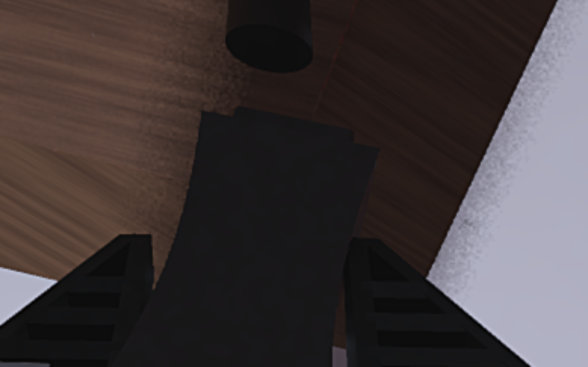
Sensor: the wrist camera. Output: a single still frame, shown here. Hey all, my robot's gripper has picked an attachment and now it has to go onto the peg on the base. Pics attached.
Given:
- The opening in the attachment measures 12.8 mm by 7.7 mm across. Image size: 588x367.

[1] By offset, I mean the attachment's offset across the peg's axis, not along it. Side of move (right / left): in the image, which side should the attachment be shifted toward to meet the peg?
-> Left
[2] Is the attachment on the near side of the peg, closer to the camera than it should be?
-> No
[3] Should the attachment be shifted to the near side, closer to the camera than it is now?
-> Yes
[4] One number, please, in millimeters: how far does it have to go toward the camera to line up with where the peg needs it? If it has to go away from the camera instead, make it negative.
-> +13.0 mm
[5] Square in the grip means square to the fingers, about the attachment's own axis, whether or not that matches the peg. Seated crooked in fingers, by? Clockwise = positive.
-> +7.9°
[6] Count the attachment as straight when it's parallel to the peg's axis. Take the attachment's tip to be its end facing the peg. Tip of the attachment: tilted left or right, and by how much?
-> Right by 8.6°
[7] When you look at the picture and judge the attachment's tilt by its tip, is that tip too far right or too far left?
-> The tip is too far right.
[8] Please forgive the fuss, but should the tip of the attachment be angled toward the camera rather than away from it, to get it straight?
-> Yes
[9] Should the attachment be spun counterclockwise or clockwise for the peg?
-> Clockwise
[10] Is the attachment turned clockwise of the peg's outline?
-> No.
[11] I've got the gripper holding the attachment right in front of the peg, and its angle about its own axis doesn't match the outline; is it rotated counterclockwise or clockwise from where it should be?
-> It's rotated 8.4° counterclockwise from where it should be.
